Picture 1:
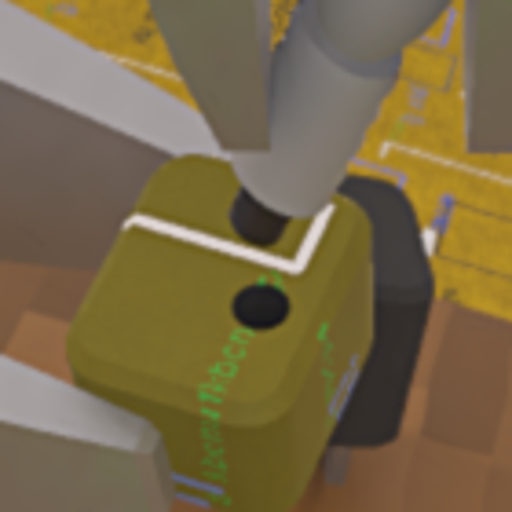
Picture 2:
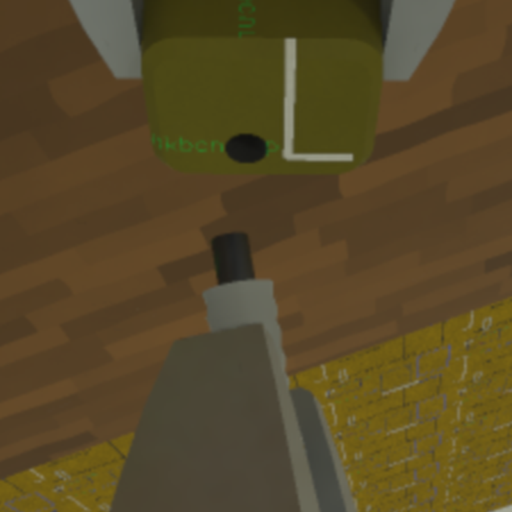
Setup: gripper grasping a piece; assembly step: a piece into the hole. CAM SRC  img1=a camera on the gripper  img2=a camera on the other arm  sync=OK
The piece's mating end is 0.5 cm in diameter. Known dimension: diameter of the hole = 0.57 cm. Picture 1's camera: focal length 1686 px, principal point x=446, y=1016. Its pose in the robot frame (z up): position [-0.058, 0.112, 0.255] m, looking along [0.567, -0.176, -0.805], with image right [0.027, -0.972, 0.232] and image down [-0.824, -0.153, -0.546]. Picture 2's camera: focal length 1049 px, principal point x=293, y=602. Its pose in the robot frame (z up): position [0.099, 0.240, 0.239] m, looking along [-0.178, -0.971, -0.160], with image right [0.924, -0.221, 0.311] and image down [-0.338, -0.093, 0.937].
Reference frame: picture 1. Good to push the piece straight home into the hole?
No. Swing the piece's tail end 25° to the left, pivoting on its leading end. Move the piece 3 mm away from the viewer. Then guide it straight in.
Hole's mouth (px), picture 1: x=260, y=306
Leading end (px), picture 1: x=254, y=224
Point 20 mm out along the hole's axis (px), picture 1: x=244, y=135
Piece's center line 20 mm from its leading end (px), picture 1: x=346, y=45
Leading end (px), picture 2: x=229, y=237
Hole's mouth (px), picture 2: x=246, y=148
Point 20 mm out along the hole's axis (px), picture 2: x=246, y=279
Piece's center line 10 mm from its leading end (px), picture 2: x=242, y=314
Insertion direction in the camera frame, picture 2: [-0.01, -0.96, 0.29]
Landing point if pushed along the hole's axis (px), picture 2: x=229, y=155
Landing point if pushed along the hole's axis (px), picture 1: x=264, y=328
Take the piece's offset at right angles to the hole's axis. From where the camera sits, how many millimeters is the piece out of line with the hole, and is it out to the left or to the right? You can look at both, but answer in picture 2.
2 mm, to the left
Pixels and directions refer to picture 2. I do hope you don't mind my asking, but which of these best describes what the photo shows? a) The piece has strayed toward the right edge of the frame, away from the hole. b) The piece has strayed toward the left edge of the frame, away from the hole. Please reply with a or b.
b
